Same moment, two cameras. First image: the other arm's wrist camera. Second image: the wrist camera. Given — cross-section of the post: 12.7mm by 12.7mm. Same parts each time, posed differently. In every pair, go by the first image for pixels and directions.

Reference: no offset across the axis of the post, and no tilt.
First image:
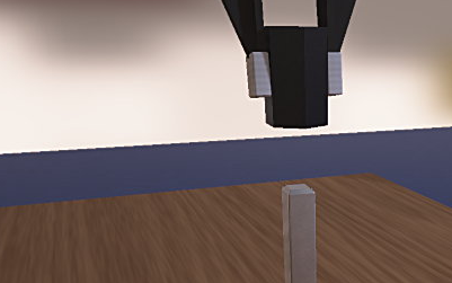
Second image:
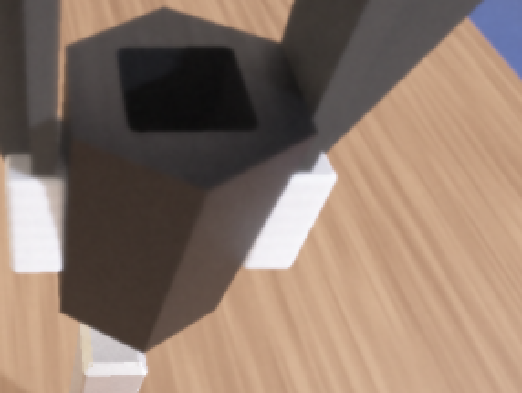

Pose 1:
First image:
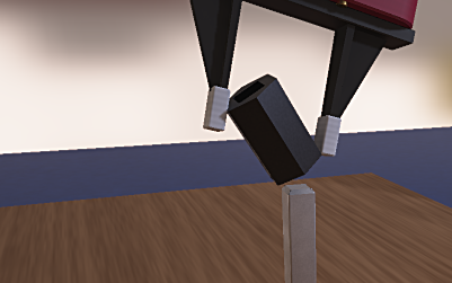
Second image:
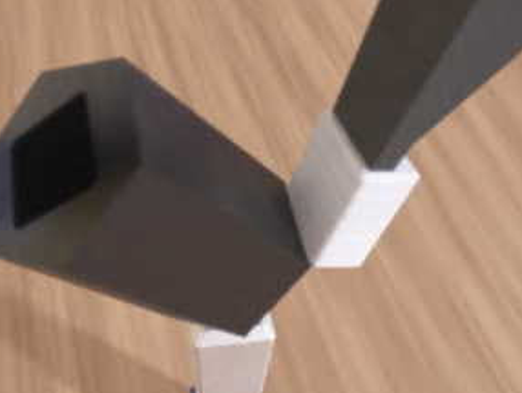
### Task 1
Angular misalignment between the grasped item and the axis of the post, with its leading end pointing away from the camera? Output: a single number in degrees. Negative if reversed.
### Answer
14
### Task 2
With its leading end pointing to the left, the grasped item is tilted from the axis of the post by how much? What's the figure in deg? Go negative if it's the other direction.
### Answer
-29
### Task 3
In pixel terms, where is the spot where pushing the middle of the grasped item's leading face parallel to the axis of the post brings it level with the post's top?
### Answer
(296, 184)

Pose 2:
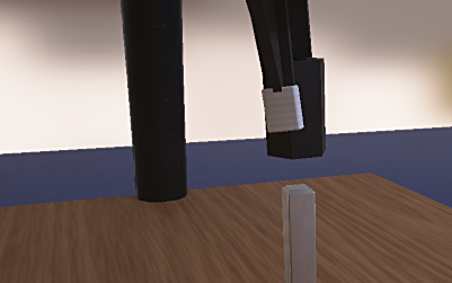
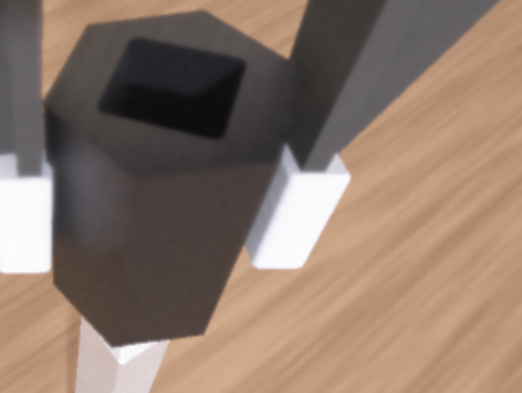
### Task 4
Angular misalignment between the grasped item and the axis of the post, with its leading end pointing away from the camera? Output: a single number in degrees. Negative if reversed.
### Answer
1
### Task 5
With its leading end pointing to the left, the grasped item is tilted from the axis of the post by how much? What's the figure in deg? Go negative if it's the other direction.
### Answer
-1
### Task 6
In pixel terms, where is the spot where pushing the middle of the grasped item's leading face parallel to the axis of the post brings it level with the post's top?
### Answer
(298, 186)

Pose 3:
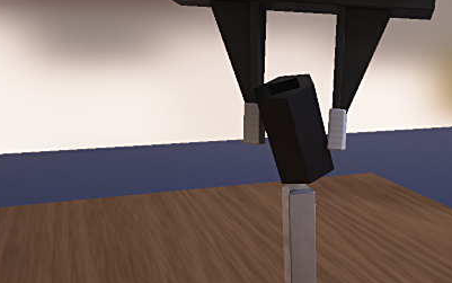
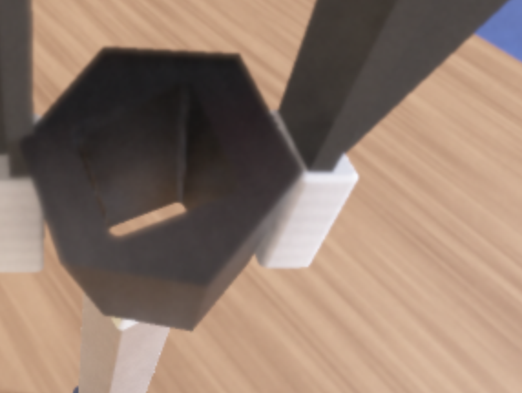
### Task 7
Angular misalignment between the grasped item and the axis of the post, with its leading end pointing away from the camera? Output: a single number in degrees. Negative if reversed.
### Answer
15
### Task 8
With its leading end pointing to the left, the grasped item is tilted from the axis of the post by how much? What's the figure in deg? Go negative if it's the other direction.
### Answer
-13
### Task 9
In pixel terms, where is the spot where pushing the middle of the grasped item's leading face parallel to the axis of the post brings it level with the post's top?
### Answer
(306, 186)

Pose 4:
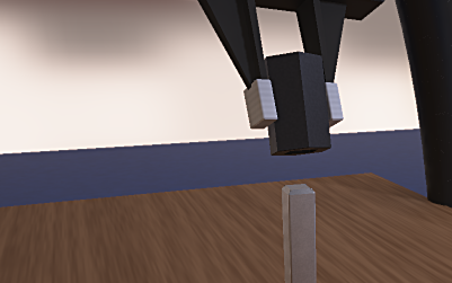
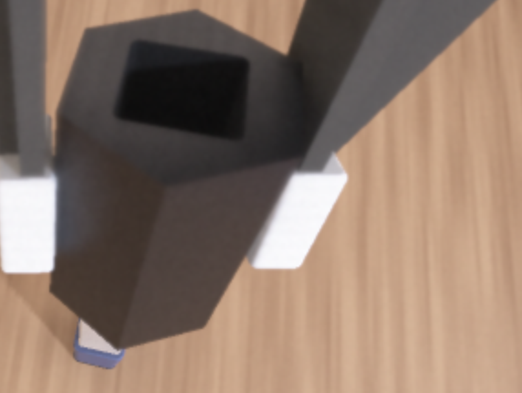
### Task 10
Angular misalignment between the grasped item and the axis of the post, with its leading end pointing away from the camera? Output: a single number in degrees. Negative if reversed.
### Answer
-16
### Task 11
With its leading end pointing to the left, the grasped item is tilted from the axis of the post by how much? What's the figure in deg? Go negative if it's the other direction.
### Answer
-5
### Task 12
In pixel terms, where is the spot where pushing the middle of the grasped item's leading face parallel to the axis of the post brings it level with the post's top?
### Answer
(301, 187)
